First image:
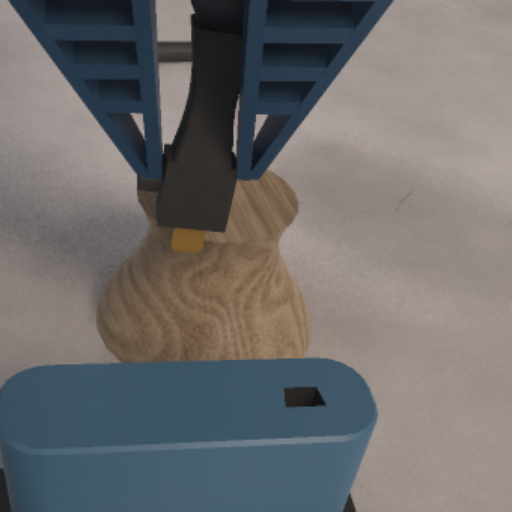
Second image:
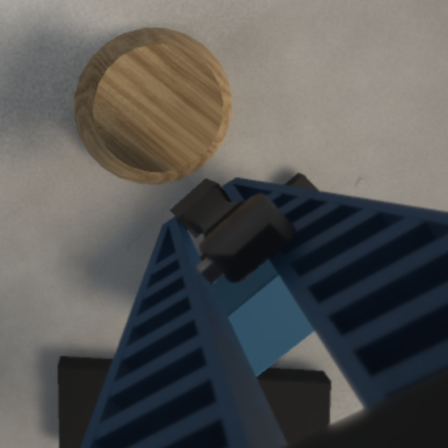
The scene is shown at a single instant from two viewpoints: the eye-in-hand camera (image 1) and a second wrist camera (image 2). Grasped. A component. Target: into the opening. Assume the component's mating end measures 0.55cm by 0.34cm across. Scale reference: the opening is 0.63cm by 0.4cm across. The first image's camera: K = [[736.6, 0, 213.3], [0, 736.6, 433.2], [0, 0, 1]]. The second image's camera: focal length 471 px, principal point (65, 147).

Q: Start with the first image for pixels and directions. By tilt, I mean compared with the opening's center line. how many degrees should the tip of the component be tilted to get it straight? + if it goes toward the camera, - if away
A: -2°
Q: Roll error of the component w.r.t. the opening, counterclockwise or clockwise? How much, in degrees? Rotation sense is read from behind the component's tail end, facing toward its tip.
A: 1° clockwise
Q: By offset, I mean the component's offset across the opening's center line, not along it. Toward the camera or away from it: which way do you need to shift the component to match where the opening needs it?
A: Toward
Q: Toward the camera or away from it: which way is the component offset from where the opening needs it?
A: Away
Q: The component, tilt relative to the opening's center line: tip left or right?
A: Left
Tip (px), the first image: (184, 248)
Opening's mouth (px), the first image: (303, 396)
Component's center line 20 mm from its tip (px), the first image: (204, 140)
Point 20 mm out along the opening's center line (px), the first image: (331, 286)
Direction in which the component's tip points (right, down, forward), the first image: [-0.19, 0.67, 0.72]
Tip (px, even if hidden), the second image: (190, 199)
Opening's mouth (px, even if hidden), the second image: (335, 272)
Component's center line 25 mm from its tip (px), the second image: (215, 217)
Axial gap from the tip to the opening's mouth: 0.3 mm
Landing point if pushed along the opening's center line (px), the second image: (190, 199)
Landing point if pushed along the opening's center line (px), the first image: (184, 250)
